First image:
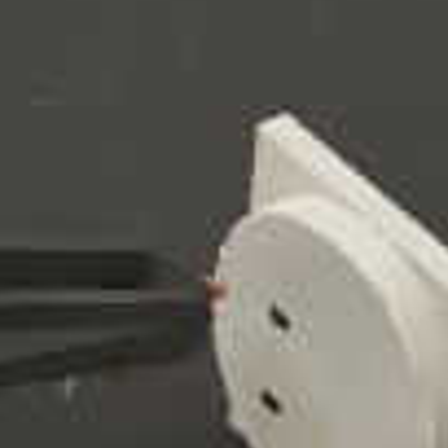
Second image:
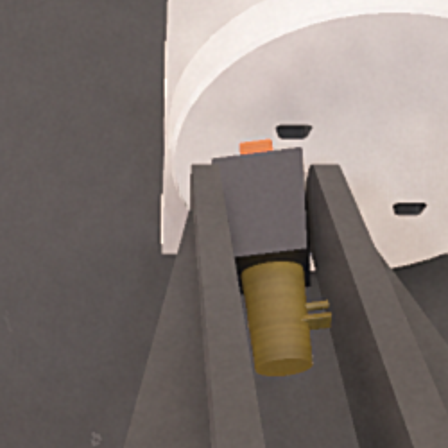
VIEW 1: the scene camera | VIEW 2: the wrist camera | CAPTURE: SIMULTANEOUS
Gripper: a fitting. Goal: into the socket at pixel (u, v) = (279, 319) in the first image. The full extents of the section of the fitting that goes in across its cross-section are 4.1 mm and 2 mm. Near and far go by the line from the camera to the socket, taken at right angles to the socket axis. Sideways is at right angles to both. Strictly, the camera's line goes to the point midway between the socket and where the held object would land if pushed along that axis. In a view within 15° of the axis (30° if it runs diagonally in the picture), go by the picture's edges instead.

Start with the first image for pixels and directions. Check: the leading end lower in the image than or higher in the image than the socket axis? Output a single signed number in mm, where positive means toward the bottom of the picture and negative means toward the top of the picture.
-8
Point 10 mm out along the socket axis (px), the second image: [301, 189]
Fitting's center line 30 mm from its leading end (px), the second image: [279, 333]
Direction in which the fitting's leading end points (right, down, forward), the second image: [0.00, -0.60, 0.80]
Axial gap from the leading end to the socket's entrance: 7 mm
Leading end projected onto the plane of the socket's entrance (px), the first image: [257, 268]
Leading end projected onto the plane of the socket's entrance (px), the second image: [251, 103]
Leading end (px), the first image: [218, 286]
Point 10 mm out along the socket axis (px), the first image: [226, 343]
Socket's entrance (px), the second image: [293, 132]
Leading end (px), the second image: [255, 146]
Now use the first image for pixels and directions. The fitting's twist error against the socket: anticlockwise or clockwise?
The twist error is anticlockwise.
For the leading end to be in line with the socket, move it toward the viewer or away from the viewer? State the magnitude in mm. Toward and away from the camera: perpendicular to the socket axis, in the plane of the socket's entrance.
0 mm
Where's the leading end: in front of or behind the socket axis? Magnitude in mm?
0 mm
